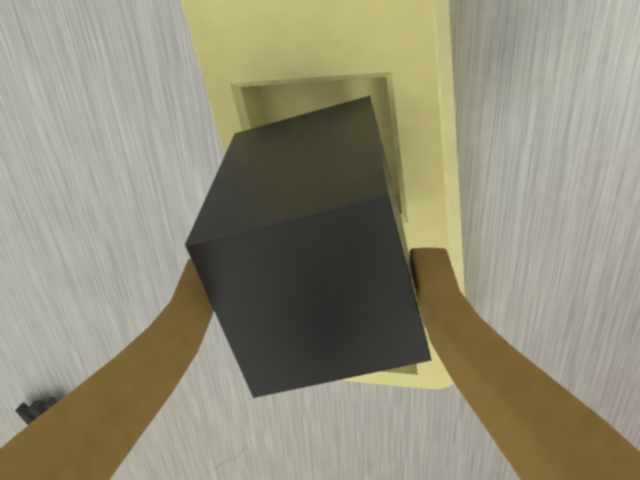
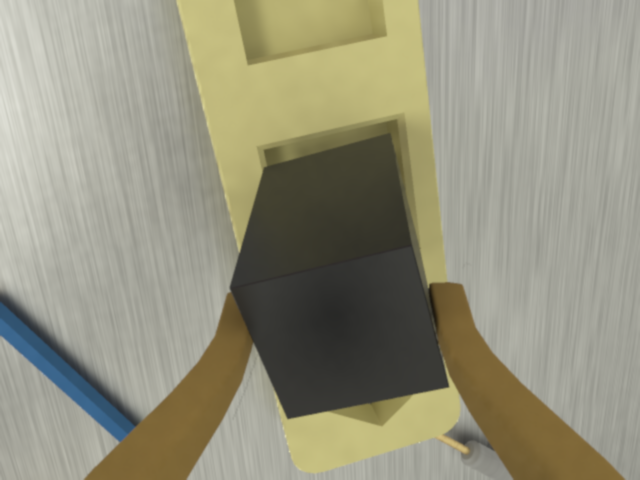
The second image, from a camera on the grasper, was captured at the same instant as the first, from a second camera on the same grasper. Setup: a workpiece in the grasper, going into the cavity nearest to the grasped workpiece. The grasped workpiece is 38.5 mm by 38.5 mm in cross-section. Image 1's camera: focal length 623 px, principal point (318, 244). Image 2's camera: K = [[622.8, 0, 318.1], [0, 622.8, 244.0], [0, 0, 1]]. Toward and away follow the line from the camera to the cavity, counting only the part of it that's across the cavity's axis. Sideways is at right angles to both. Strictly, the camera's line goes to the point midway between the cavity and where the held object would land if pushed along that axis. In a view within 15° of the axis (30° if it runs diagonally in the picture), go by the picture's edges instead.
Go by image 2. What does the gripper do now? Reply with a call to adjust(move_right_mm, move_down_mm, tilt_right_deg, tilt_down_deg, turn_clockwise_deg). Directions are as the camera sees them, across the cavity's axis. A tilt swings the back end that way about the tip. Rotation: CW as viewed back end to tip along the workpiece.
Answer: adjust(2.9, 1.5, 15, -8, 7)

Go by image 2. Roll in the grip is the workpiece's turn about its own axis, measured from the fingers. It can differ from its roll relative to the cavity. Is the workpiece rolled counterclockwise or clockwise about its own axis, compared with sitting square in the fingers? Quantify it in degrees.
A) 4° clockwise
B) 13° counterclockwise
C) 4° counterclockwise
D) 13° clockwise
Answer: B
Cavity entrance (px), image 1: (321, 155)
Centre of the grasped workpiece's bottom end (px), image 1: (320, 177)
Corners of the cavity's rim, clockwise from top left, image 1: (237, 89), (385, 79), (401, 217), (269, 216)
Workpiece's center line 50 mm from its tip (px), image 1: (316, 266)
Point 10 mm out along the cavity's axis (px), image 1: (311, 171)
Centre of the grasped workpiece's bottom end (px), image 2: (343, 206)
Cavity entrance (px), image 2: (343, 200)
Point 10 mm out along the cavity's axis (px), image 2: (352, 210)
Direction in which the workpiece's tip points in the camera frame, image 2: [0.03, -0.49, 0.87]
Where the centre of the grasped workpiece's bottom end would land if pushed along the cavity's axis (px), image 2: (335, 197)
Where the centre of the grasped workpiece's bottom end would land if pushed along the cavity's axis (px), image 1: (330, 160)
